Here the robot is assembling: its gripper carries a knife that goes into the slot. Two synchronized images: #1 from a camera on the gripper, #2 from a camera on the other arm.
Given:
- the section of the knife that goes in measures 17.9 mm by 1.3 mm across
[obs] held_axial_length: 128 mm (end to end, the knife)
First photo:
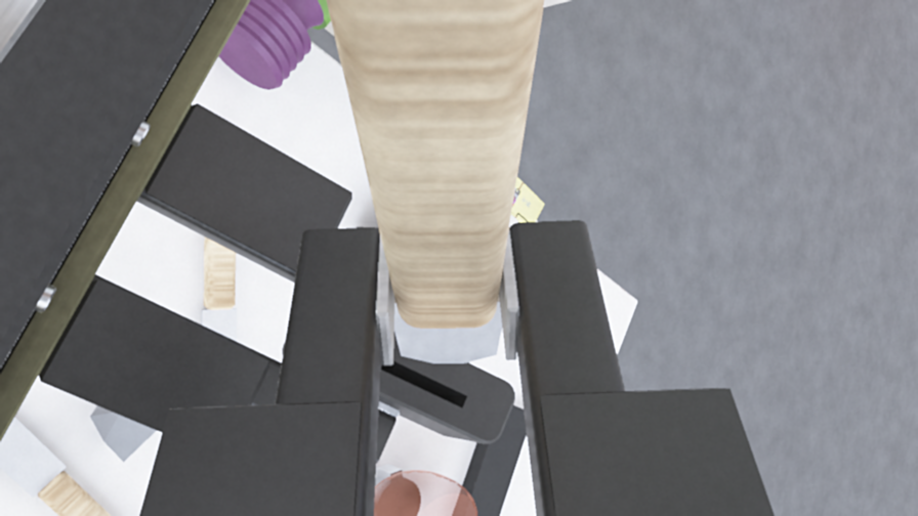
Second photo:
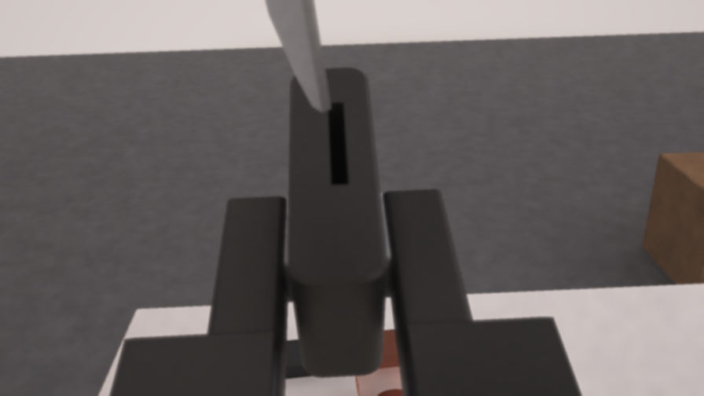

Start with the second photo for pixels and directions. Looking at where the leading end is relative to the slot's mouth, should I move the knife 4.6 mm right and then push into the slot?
No. Swing the knife's tail end 4° right and 20° to the far side, pivoting on its leading end. Twist it 23° clockwise, as seen from its tail end. Then make that move, and guide it straight in.
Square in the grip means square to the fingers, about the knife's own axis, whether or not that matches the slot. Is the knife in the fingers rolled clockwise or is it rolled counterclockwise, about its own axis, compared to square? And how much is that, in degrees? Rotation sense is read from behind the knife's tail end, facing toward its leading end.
Clockwise, 2°
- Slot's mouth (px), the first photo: (424,382)
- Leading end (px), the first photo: (449,361)
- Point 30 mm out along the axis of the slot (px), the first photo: (469,382)
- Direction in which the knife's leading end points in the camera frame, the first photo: [0.00, 0.34, 0.94]
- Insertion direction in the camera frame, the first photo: [-0.30, 0.14, 0.94]
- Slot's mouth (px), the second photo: (337,141)
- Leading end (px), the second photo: (305,89)
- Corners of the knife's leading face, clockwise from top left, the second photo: (295,75), (299,73), (316,104), (312,106)
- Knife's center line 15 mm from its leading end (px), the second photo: (292,31)
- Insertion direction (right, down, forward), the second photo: [0.01, 0.66, 0.75]
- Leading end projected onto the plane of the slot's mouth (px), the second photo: (309,141)
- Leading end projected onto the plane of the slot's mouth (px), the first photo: (434,363)
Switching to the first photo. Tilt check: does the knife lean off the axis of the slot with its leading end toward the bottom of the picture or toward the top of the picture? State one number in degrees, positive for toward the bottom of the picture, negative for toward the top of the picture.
12
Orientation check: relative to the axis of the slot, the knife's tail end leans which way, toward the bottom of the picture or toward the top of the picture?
Up
